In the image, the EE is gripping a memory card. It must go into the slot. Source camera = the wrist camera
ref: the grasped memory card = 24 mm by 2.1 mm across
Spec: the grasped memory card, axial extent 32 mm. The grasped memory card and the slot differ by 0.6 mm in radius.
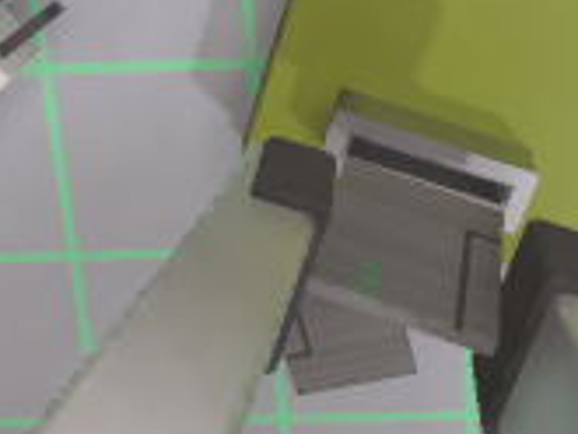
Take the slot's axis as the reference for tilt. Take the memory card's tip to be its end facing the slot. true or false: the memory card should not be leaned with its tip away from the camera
false

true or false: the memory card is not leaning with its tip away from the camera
true

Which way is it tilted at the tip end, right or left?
right
